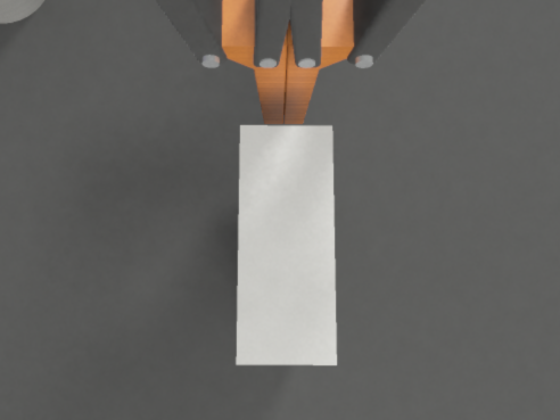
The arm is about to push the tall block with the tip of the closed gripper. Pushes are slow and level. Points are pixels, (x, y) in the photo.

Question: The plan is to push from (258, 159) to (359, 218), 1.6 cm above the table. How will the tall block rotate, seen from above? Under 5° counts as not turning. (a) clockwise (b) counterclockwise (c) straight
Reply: a
